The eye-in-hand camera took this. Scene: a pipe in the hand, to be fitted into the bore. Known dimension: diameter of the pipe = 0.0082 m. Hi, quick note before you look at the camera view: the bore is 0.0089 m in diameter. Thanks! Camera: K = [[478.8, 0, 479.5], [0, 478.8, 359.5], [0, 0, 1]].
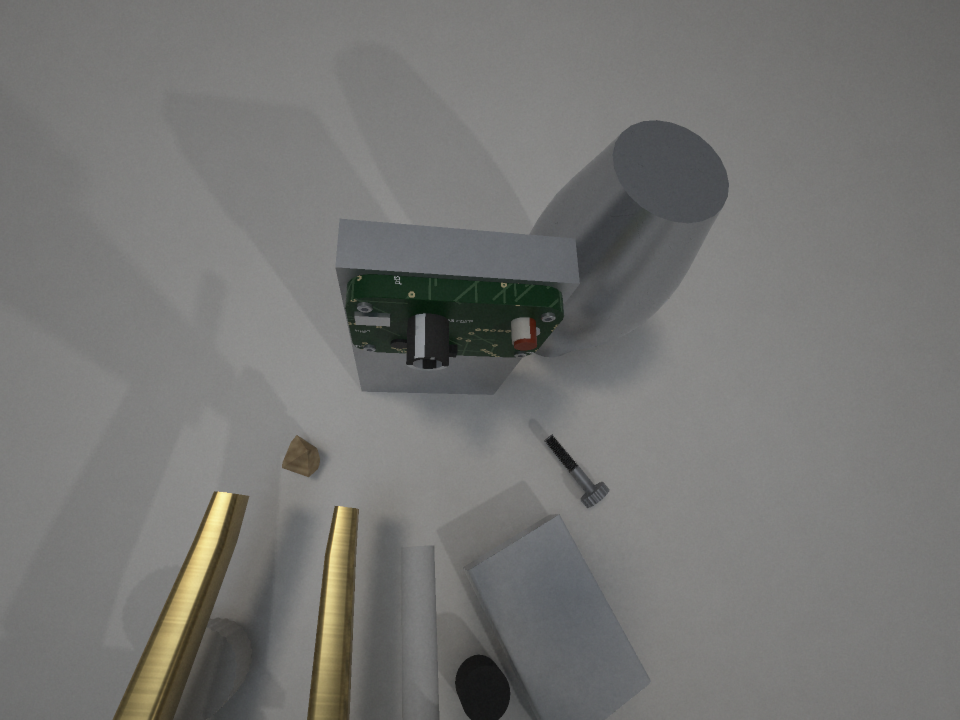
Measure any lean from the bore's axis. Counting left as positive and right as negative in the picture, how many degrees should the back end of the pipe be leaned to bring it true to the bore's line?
2.3°

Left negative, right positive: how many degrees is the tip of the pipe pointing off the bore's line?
-2.3°

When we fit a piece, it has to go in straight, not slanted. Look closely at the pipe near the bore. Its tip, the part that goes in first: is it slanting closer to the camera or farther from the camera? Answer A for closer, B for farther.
B

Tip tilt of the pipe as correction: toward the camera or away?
As correction, the tip should be tilted 3.8° toward the camera.

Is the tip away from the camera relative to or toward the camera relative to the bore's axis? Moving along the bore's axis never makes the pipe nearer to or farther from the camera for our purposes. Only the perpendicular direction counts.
Toward

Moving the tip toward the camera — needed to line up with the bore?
No

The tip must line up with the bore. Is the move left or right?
Right

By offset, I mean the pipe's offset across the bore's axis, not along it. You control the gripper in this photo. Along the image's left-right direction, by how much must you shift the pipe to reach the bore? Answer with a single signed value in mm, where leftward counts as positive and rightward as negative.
-1.8 mm
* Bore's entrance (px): (427, 364)
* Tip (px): (417, 546)
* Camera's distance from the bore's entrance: 13.9 cm
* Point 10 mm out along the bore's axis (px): (427, 397)
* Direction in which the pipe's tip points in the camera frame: [-0.07, -0.92, 0.38]
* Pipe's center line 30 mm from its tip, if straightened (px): (415, 687)
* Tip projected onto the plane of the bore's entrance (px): (421, 361)
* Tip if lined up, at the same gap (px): (424, 546)
